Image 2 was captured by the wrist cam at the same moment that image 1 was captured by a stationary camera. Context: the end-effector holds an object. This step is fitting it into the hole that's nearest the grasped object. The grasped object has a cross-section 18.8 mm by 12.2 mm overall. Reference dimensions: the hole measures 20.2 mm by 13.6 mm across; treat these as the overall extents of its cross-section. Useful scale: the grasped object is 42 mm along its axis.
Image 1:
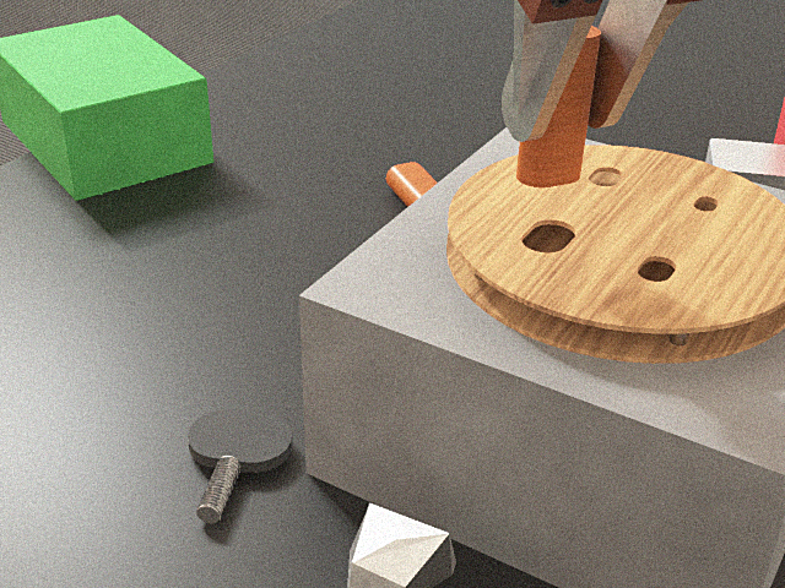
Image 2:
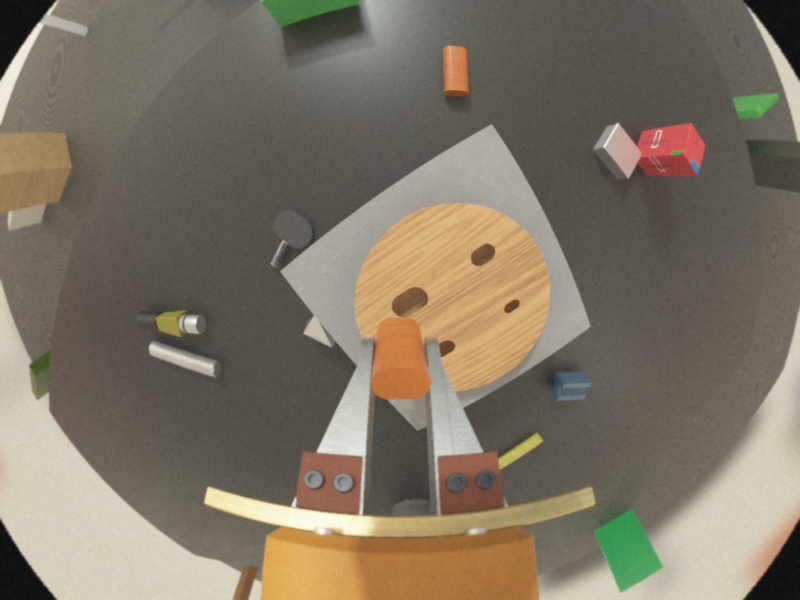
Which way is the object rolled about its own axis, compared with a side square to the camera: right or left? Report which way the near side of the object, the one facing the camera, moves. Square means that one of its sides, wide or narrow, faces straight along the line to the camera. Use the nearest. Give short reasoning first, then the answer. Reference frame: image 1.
Across its tip, its midline runs from (519, 181) to (576, 171)
Square to the camera, that would run from (515, 172) to (581, 179)
So it's rolled about 34° right
Answer: Right
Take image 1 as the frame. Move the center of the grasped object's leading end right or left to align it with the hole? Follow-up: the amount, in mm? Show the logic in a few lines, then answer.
Tip at (548, 176), hole at (549, 235)
Gap along the axis ≈ 23.3 mm
Pushed straight in, it lands at (540, 247)
Its miss has a component of 7.3 px left
Scale that way ≈ 3.42 px/mm
Offset = 7.3 / 3.42 = 2.1 mm
Answer: Right, 2.1 mm
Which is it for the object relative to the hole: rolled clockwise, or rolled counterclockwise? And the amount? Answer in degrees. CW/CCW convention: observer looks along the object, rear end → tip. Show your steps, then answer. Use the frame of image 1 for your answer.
Across its tip, its midline runs from (519, 181) to (576, 171)
Matched to the hole, that would run from (534, 188) to (561, 164)
So it's rolled about 35° clockwise
Answer: Clockwise, 35 degrees
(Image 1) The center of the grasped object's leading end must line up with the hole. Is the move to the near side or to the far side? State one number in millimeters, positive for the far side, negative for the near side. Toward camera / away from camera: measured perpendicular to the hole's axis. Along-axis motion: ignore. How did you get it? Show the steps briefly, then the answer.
Image 1: tip at (548, 176), hole at (549, 235)
Image 2: tip at (398, 330), hole at (409, 303)
Let g be the gap along the axis, d the offset away from image 1's camera, and s the offset to the right in image 1
s ≈ -2.1 mm
In image 1 it looks 16.6 mm out along the axis: 0.86 g + 0.51 d = 16.6
In image 2 it looks 11.7 mm out along the axis: 0.34 g - 0.74 d + 0.59 s = 11.7
Solving: g = 23.3 mm, d = -6.8 mm
Answer: 6.8
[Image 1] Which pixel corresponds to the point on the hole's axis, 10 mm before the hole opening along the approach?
(552, 206)
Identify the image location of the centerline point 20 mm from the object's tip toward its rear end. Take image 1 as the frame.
(556, 109)
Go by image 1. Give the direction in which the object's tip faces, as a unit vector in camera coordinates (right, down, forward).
[-0.04, 0.84, 0.54]
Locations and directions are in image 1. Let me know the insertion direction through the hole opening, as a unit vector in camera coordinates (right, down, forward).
[-0.02, 0.83, 0.56]
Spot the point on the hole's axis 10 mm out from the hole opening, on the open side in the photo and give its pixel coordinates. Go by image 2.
(410, 310)
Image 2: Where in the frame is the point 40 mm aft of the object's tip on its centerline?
(401, 381)
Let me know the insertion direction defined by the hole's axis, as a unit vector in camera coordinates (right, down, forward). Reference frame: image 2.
[0.01, -0.33, 0.95]
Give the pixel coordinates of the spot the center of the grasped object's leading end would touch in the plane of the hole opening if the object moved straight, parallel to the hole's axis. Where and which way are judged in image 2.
(399, 311)
